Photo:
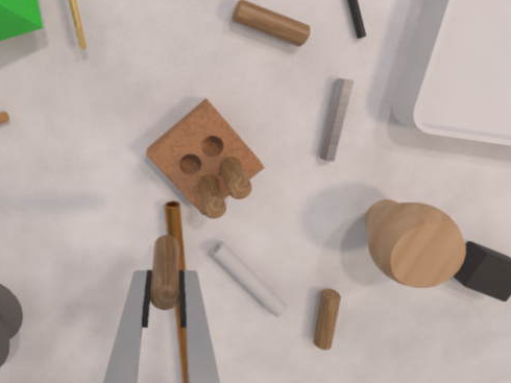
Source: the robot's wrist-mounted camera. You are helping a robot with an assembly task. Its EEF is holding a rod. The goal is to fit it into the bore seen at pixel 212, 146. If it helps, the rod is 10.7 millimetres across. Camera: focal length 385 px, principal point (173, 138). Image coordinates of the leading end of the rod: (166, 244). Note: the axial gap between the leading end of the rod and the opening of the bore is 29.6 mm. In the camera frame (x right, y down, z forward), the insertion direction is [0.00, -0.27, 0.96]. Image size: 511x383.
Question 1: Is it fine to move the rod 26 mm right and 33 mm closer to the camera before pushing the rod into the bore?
Yes. It's already straight, so go ahead.
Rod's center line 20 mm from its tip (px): (165, 272)
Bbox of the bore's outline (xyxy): [201, 135, 223, 157]
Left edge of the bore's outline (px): (201, 147)
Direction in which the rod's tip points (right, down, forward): [0.00, -0.28, 0.96]
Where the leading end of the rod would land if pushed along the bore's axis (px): (167, 213)
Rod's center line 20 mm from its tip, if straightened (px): (165, 271)
